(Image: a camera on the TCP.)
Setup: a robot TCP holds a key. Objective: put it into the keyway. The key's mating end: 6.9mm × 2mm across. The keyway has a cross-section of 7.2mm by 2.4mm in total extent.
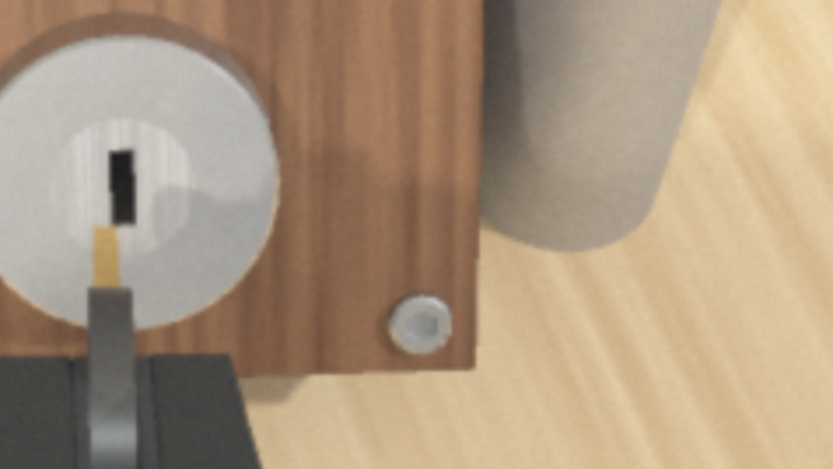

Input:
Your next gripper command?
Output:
Move the key 0.0019 m to the right. Then slide it straight in.
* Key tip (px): [104, 253]
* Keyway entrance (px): [122, 188]
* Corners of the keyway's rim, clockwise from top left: [107, 149], [134, 148], [137, 225], [110, 226]
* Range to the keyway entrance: 21.4 cm
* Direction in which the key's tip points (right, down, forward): [0.02, -0.30, 0.95]
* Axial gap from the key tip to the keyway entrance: 0.0145 m
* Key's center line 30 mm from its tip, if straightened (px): [112, 406]
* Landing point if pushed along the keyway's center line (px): [102, 193]
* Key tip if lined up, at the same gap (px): [126, 247]
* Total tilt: 1.3°
